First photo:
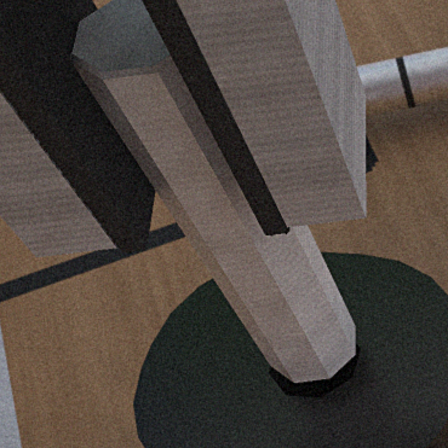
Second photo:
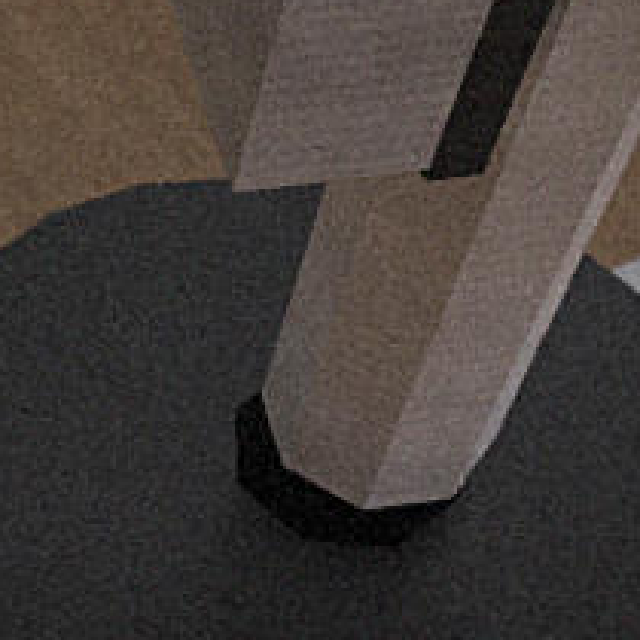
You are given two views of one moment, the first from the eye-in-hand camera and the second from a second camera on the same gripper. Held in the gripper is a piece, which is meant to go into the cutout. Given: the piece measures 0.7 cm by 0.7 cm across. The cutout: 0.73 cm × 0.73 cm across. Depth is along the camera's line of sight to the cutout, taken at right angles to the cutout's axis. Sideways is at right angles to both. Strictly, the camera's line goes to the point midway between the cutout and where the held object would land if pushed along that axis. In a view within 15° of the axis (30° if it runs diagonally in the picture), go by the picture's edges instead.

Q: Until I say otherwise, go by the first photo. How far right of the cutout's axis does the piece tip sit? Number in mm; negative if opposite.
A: 0.5
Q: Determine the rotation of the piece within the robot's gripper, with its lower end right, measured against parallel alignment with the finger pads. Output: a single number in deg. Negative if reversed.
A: 0.7
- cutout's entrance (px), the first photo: (314, 360)
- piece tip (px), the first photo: (314, 347)
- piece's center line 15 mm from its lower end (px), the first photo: (242, 218)
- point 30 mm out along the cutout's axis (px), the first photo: (138, 47)
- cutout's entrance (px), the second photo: (345, 452)
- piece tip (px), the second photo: (375, 420)
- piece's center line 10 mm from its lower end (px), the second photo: (454, 217)
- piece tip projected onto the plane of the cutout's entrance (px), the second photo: (362, 451)
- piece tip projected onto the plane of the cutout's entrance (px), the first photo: (321, 360)
